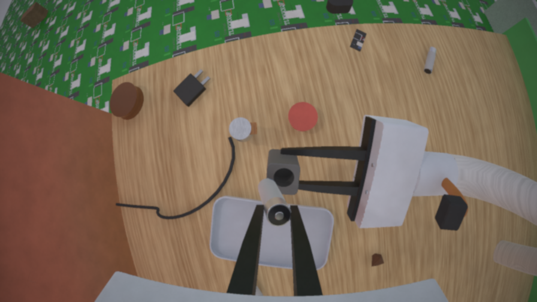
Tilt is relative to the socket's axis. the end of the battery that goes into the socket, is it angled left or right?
left
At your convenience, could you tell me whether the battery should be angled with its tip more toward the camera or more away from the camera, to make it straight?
Toward
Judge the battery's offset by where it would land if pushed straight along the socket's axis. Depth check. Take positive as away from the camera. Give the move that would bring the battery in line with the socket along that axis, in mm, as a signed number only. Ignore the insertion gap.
-5.5
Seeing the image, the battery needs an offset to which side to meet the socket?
The right
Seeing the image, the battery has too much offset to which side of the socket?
The left
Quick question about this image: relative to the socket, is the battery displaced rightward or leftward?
It's displaced leftward.
